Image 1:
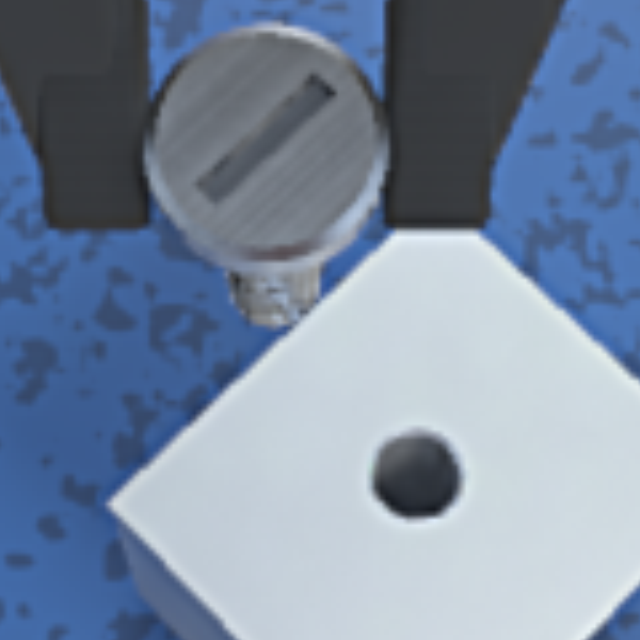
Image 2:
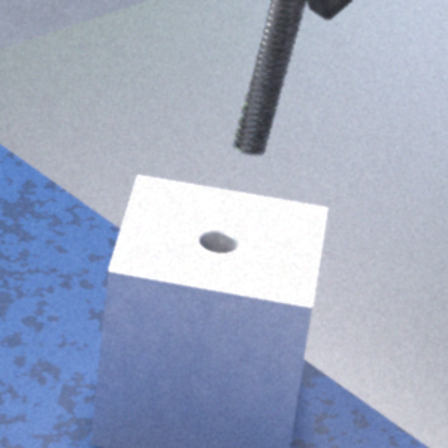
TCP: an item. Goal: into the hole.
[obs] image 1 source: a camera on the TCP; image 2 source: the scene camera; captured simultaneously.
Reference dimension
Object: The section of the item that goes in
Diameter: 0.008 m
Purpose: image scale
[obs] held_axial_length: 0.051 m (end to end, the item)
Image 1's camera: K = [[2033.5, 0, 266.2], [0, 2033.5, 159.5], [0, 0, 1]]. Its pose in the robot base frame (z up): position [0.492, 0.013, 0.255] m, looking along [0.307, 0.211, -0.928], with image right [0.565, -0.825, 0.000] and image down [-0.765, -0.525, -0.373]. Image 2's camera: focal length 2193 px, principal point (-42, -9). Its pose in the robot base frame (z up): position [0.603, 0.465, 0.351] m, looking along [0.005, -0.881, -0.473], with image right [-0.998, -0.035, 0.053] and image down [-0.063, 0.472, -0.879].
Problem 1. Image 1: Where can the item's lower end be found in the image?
(274, 283)
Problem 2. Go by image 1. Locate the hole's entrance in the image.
(416, 475)
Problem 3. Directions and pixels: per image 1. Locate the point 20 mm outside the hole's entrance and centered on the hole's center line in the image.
(431, 425)
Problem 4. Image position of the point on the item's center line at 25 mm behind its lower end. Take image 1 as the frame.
(270, 224)
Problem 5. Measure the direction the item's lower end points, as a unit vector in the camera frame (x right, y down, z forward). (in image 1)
[0.01, 0.23, 0.97]
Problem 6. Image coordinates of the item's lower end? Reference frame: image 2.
(248, 148)
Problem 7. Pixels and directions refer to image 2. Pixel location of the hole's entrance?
(218, 241)
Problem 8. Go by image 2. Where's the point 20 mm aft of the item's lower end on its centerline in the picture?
(269, 70)
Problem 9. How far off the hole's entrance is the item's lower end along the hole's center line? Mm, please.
37.1 mm
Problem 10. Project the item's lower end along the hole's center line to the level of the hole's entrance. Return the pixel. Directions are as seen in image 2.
(229, 282)
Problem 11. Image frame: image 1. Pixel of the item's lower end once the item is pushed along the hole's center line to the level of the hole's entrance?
(272, 397)
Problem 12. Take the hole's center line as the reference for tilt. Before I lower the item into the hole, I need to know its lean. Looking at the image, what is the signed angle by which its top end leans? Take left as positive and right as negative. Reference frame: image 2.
-7°
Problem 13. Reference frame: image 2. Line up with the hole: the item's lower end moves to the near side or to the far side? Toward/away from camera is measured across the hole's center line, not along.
far side
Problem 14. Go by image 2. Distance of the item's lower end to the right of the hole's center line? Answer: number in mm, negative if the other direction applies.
3.9
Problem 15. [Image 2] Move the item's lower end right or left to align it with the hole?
left
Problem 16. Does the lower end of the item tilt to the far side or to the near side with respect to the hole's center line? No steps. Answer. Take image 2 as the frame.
near side
